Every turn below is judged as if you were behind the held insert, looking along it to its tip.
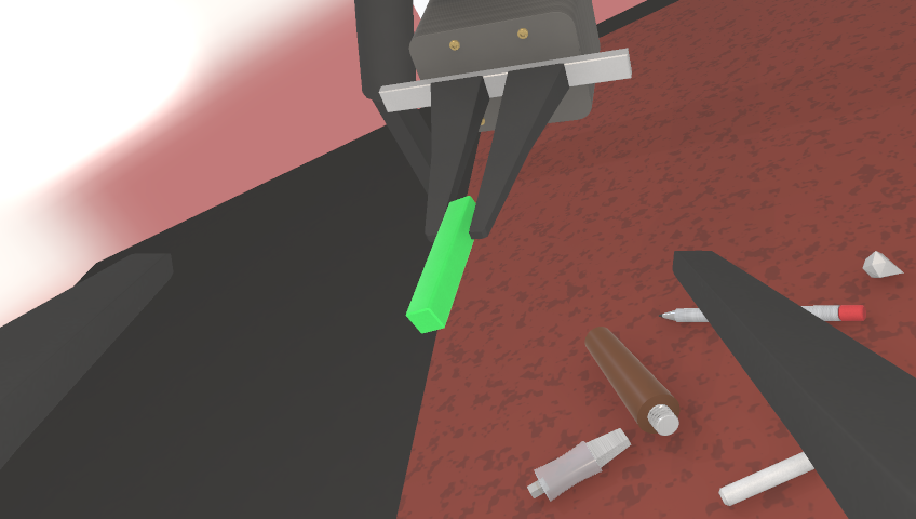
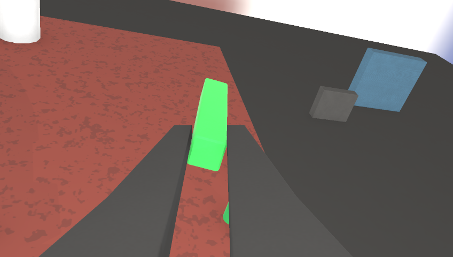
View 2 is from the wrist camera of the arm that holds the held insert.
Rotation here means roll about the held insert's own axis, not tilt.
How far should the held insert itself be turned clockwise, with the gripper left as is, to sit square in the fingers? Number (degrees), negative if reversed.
-16.4
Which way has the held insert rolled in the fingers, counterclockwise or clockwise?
clockwise
